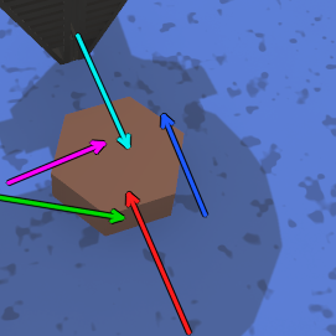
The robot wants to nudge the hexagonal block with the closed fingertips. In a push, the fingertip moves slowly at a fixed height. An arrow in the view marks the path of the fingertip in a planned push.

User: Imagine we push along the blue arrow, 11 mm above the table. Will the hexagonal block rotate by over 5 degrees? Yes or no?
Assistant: Yes
